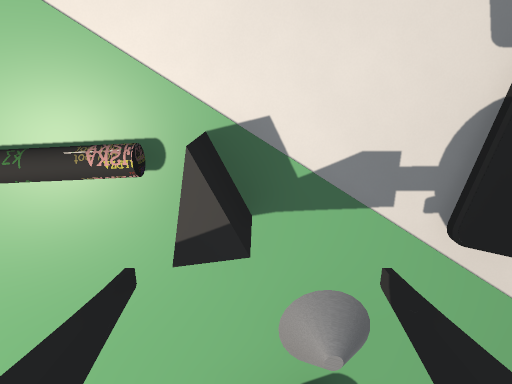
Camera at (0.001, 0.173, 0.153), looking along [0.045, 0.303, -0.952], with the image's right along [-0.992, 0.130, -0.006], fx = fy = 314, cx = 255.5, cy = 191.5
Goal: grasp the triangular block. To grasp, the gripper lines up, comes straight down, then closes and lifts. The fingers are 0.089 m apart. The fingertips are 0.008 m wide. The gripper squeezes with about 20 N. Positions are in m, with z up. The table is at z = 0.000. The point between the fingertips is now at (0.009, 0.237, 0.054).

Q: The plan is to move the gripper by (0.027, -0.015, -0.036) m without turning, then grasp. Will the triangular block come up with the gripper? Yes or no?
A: Yes

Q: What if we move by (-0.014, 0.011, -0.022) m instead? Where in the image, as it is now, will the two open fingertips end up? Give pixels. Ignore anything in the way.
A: (190, 265) and (394, 265)

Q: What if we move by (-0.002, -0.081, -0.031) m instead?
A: (117, 46) and (353, 45)

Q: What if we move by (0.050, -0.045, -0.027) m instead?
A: (14, 158) and (232, 157)

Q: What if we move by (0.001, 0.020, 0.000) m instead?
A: (145, 321) and (378, 321)

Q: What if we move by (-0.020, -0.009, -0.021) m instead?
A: (195, 223) and (410, 223)
